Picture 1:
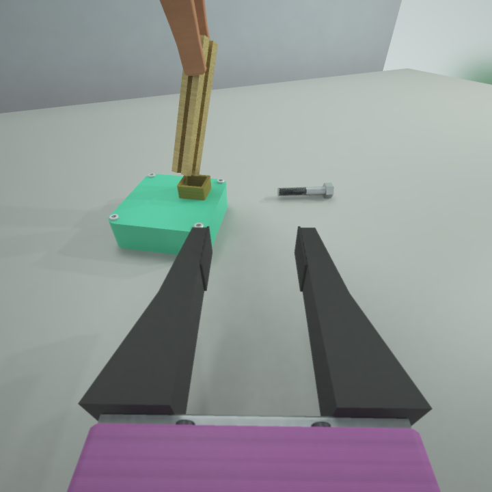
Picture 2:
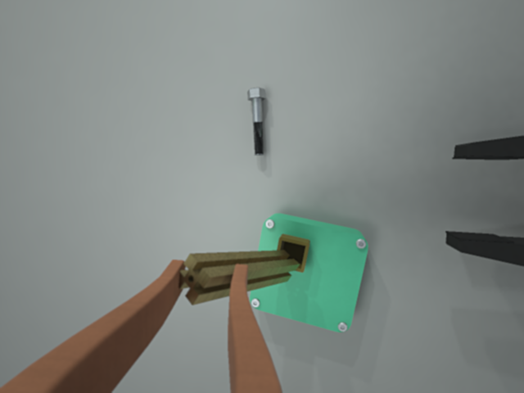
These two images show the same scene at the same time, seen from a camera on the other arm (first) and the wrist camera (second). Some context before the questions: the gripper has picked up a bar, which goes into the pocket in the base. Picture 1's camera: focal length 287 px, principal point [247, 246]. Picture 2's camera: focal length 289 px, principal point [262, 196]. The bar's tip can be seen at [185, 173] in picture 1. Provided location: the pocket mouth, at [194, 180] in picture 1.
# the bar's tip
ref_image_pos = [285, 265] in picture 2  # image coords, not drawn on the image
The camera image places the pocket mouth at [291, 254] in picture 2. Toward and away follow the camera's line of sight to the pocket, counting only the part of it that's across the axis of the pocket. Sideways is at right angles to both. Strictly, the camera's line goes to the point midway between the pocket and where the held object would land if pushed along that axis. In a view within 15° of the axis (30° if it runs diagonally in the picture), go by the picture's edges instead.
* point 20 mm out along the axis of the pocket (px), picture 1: [190, 156]
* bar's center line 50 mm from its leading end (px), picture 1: [194, 103]
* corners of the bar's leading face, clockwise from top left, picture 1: [171, 171], [184, 171], [199, 175], [186, 176]
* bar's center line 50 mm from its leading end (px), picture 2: [244, 271]
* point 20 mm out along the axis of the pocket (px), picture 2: [287, 263]
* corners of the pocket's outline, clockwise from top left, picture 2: [281, 240], [305, 245], [301, 269], [277, 263]
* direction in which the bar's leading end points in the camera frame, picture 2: [0.51, 0.14, 0.85]
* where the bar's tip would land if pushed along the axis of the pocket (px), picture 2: [286, 263]
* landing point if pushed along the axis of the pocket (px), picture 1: [186, 178]
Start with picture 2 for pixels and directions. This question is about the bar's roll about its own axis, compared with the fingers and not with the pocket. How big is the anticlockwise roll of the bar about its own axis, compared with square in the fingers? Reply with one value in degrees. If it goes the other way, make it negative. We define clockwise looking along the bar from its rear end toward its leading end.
-33
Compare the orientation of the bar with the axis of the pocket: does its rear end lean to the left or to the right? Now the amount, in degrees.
left, 22 degrees
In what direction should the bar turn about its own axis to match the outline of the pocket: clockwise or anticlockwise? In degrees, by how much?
anticlockwise, 23 degrees
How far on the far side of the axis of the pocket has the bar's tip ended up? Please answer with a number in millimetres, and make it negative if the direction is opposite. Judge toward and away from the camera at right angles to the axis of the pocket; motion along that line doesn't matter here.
7
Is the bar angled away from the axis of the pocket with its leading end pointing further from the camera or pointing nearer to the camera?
further
